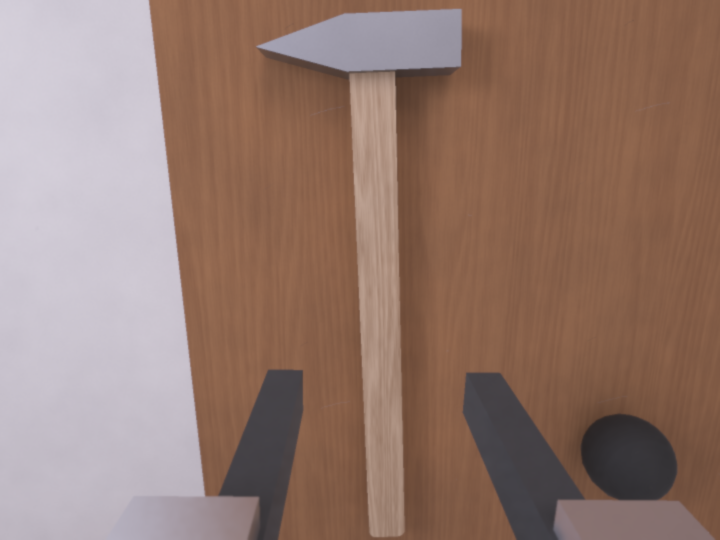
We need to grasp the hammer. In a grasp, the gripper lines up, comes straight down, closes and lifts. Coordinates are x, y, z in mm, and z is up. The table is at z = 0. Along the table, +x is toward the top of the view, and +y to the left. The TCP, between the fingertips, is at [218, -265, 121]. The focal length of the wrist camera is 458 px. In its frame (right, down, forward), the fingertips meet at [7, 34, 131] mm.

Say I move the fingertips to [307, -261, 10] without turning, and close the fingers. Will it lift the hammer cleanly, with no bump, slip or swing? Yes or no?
Yes

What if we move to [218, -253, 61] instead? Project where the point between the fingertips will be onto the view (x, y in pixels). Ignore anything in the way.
[344, 317]

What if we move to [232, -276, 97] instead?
[411, 316]

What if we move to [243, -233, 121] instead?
[267, 308]

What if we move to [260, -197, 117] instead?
[132, 245]

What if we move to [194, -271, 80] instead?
[389, 393]

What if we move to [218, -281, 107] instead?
[430, 367]

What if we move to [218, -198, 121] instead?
[145, 391]

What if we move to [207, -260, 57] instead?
[360, 339]
